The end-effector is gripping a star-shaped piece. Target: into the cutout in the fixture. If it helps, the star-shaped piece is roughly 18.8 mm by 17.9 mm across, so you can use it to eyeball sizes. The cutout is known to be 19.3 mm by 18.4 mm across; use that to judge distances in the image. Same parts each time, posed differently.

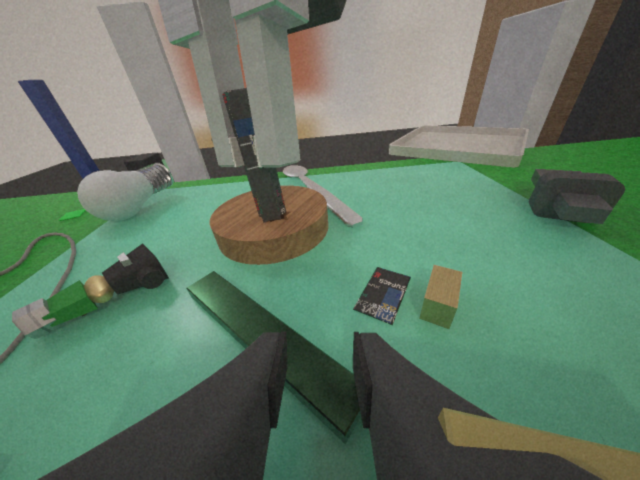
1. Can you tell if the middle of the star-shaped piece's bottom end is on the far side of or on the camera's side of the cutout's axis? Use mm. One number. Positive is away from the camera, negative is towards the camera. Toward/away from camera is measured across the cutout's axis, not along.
-2.7
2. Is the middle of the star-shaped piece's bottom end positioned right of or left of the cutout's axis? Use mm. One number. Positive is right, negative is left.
-3.9
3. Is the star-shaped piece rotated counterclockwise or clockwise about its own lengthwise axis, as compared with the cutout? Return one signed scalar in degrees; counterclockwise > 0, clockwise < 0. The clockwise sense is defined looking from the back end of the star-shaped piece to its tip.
0
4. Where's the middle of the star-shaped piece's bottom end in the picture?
(272, 216)
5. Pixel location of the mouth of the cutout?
(278, 215)
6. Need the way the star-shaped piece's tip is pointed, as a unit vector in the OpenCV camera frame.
[0.13, 0.84, 0.52]

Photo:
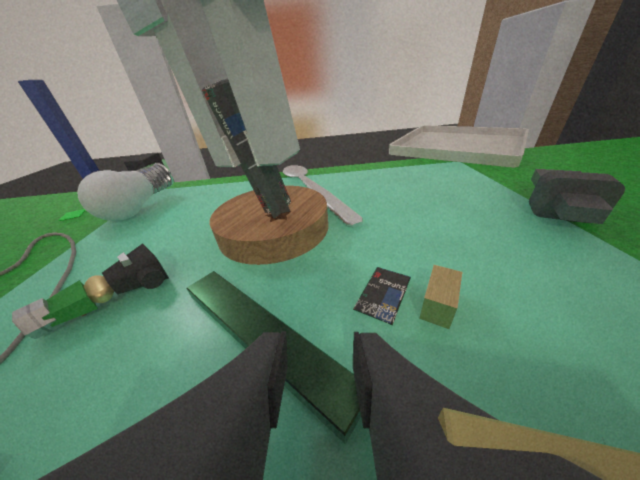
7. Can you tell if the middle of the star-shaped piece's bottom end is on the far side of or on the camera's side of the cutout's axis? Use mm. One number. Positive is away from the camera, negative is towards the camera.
-5.8
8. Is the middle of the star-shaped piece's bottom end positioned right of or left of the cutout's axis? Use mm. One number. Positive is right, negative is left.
+1.5
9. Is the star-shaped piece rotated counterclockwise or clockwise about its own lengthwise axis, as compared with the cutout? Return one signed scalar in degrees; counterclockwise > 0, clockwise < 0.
+11
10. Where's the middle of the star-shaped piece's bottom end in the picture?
(279, 210)
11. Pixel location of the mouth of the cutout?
(278, 215)
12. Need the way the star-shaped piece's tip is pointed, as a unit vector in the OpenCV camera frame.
[0.26, 0.71, 0.65]

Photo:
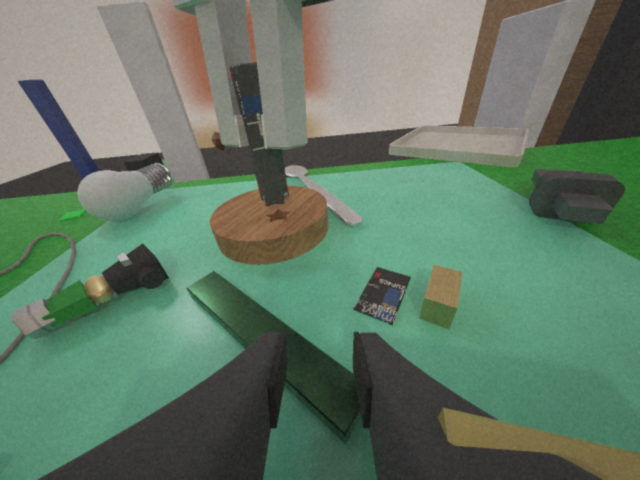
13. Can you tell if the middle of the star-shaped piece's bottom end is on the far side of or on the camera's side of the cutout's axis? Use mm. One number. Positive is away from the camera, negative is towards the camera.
0.0
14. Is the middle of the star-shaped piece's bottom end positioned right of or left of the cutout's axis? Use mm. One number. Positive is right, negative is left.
0.0
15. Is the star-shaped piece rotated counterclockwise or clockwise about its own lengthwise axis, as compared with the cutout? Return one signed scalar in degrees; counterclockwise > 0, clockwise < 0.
0
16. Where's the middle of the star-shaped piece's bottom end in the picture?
(275, 200)
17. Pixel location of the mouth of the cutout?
(278, 215)
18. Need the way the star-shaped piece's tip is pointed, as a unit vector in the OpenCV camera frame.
[0.08, 0.82, 0.57]

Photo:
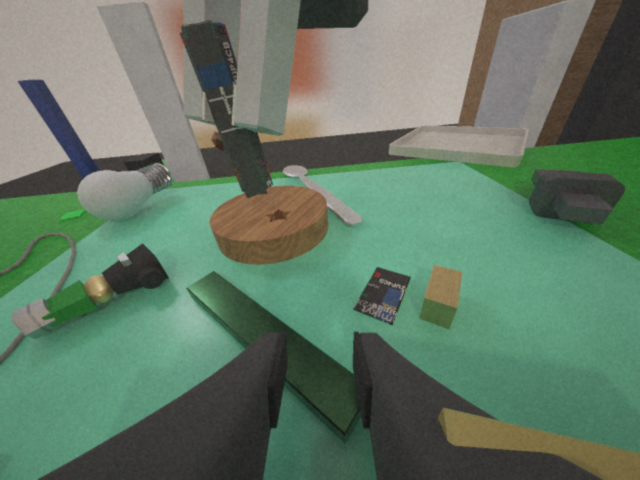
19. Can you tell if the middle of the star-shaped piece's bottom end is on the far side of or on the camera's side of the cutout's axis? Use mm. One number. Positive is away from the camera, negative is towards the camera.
-11.6
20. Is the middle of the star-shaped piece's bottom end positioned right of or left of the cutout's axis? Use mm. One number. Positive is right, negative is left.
-9.2
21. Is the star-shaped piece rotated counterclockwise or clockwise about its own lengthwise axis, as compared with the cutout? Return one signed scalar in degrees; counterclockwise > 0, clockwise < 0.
+2
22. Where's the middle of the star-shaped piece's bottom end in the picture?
(257, 191)
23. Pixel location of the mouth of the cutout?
(278, 215)
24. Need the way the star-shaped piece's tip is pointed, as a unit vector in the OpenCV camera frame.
[0.16, 0.79, 0.59]

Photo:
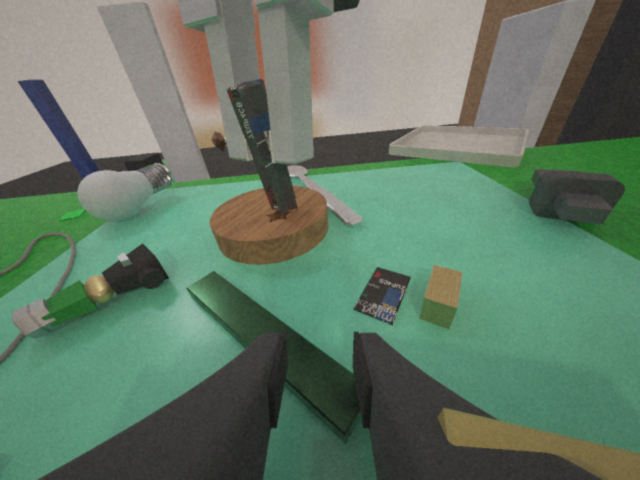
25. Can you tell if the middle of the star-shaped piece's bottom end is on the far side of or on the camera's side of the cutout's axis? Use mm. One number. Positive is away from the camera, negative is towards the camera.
+1.9
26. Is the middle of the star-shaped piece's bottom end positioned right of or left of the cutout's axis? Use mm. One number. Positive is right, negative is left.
+6.2
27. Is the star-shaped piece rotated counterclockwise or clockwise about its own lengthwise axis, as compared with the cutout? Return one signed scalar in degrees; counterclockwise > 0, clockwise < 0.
+18
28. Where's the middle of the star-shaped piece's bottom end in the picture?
(286, 206)
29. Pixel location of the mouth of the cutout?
(278, 215)
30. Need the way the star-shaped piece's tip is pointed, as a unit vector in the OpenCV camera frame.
[0.16, 0.71, 0.69]

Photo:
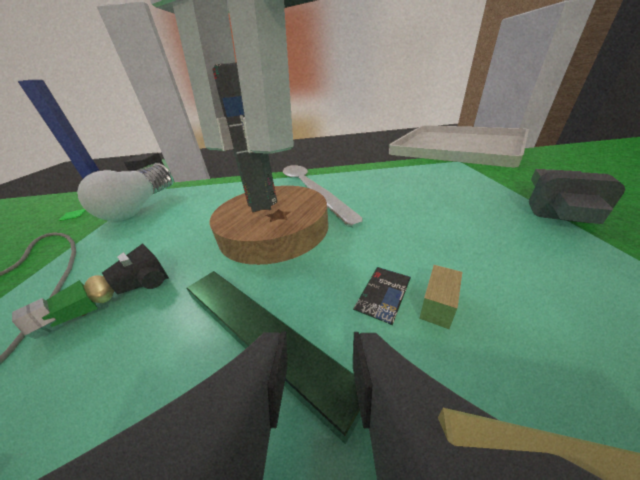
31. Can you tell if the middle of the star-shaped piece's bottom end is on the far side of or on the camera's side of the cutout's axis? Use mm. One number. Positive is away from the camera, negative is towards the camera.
-6.2
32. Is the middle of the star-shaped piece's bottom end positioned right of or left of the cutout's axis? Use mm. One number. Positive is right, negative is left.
-8.7
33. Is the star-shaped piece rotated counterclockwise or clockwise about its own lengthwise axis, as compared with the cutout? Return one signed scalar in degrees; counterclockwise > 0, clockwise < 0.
0
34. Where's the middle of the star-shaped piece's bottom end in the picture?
(262, 207)
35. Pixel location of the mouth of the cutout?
(278, 215)
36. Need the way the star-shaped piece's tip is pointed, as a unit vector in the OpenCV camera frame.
[0.09, 0.85, 0.52]

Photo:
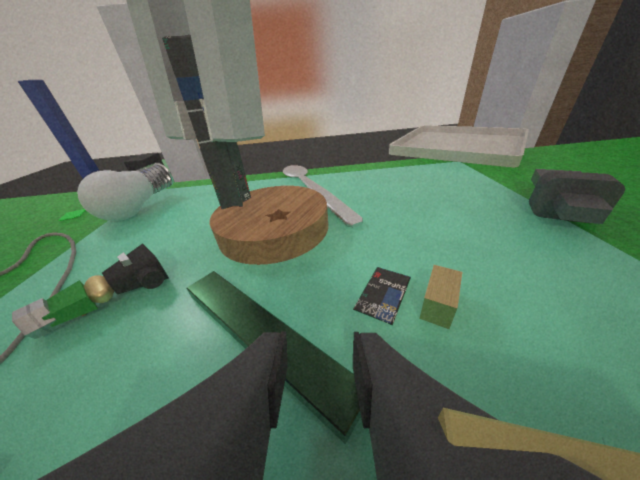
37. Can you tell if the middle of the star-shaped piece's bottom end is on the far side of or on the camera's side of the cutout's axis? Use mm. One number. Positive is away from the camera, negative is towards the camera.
-11.9
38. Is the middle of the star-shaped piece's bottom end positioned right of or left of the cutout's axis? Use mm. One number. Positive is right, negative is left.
-24.0
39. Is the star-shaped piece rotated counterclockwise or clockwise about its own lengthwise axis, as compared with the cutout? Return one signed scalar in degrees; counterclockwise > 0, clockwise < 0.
0
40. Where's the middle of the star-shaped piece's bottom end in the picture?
(234, 202)
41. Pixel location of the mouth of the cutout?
(278, 215)
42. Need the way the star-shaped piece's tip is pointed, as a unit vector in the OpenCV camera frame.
[0.07, 0.82, 0.57]

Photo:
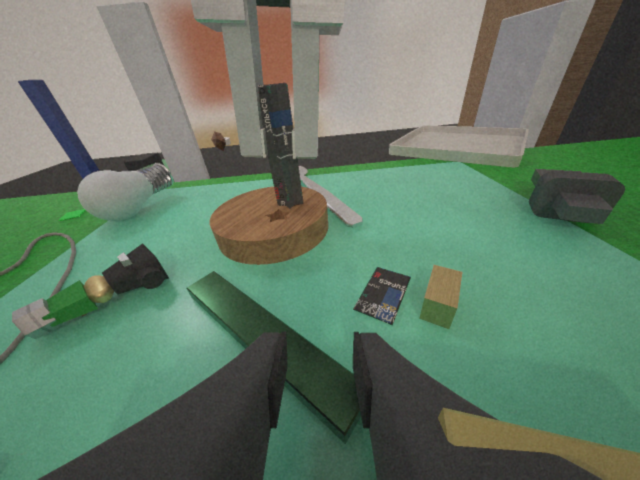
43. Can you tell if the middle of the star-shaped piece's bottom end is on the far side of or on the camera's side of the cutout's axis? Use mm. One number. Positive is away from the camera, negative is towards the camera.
+11.4
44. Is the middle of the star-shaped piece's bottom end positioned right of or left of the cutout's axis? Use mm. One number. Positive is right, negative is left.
+10.3
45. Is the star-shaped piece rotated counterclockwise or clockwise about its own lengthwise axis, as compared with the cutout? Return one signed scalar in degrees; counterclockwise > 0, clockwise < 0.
+26
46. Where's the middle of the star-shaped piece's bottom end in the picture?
(291, 203)
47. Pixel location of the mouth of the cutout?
(278, 215)
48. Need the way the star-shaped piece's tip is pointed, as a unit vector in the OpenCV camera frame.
[0.08, 0.82, 0.56]
